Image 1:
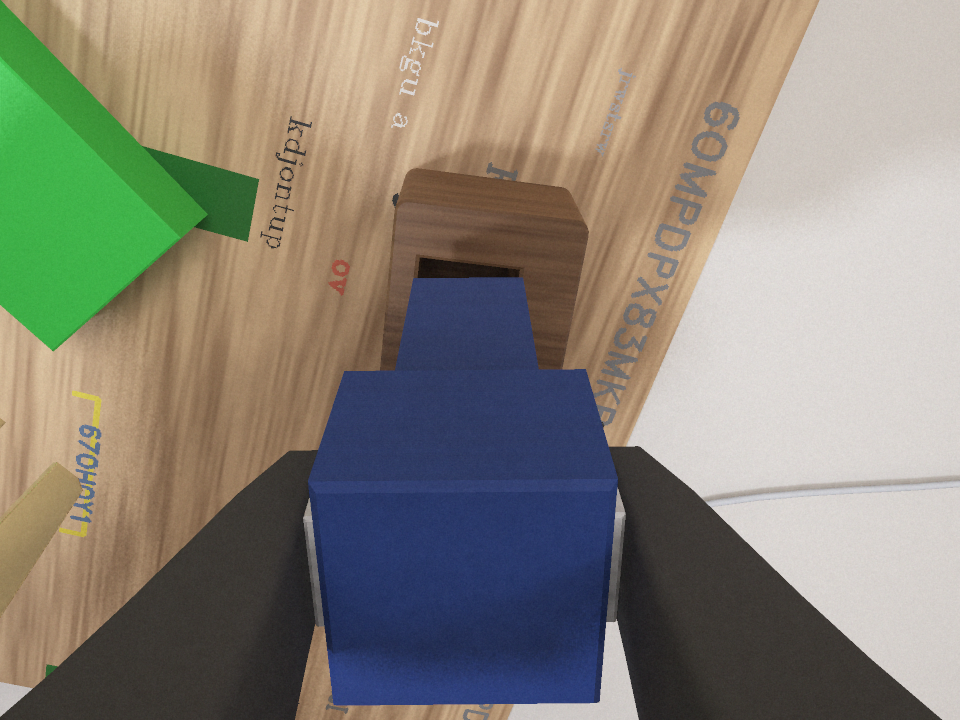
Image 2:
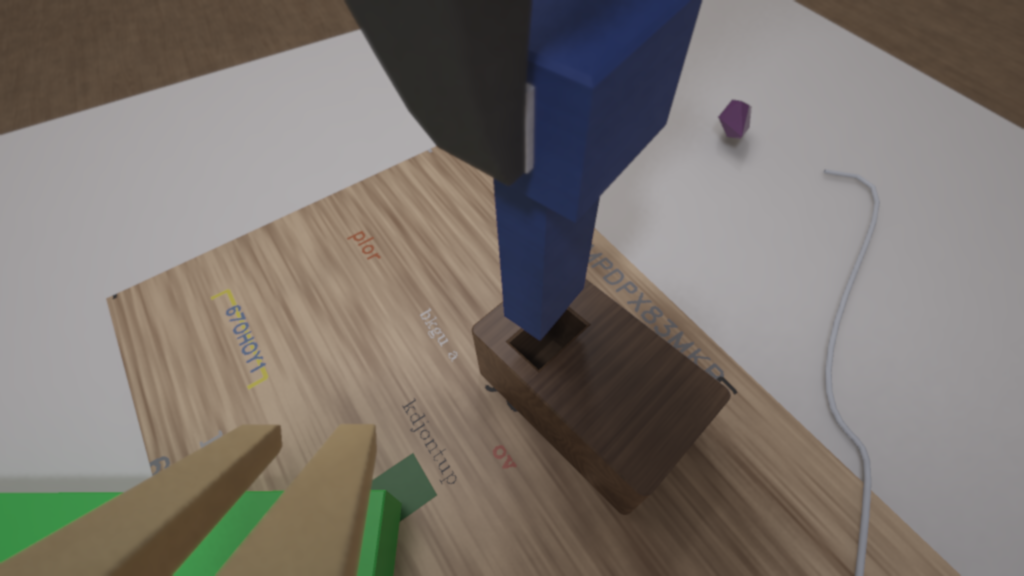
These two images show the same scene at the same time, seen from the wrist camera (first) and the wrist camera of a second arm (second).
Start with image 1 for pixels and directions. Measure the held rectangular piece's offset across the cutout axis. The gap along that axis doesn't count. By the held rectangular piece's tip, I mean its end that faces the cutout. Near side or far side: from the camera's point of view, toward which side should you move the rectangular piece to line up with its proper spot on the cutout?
Far side

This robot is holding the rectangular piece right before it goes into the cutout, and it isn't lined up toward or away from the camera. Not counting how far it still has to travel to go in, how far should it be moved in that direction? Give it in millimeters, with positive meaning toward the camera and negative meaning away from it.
-3 mm

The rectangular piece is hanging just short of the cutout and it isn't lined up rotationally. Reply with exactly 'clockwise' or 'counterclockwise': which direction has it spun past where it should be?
counterclockwise

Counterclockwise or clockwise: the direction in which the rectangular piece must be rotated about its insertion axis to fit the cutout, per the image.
clockwise
